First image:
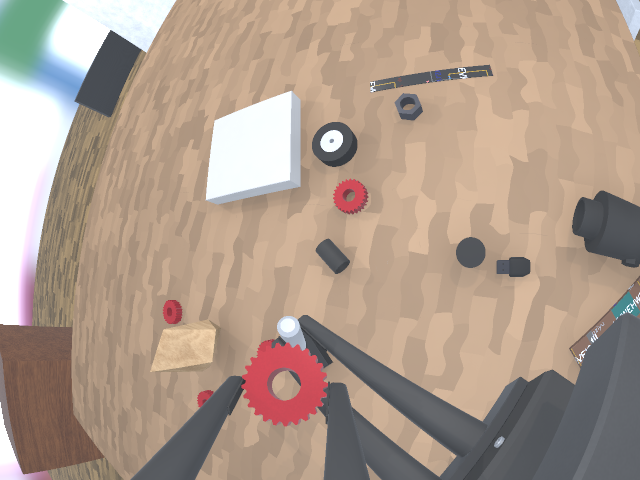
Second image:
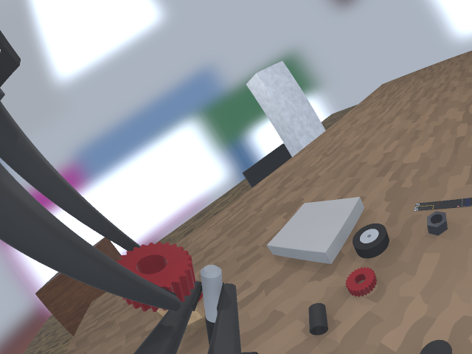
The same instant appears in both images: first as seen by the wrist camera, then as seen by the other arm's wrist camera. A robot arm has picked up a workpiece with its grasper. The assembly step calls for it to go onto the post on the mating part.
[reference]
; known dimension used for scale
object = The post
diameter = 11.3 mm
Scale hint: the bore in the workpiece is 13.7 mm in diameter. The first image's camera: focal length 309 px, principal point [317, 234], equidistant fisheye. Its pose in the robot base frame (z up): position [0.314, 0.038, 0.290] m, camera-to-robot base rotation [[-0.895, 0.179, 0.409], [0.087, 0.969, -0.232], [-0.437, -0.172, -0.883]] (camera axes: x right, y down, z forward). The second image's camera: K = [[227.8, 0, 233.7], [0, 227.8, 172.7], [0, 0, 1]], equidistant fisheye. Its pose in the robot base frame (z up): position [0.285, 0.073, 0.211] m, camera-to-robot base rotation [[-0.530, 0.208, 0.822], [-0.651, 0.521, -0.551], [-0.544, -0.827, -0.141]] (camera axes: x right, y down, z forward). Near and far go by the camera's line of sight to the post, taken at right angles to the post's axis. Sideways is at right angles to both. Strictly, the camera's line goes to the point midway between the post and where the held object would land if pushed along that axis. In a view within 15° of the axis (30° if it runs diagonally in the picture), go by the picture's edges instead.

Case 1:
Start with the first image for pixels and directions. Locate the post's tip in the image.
[287, 325]

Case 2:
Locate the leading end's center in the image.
[287, 385]

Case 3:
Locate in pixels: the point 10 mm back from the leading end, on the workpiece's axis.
[284, 384]

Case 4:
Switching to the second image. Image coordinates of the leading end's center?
[157, 282]

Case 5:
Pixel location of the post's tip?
[210, 268]

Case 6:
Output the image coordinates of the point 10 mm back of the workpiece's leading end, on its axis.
[152, 266]

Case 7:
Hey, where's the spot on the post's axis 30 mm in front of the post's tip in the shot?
[207, 217]

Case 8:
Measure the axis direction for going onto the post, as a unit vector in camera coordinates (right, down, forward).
[0.01, 0.97, 0.23]

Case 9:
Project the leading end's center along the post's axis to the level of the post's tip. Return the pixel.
[159, 293]

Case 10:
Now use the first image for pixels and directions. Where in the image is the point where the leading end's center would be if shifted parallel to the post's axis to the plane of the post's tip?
[289, 387]

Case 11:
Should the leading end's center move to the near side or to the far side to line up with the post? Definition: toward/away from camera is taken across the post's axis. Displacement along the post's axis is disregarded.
far side
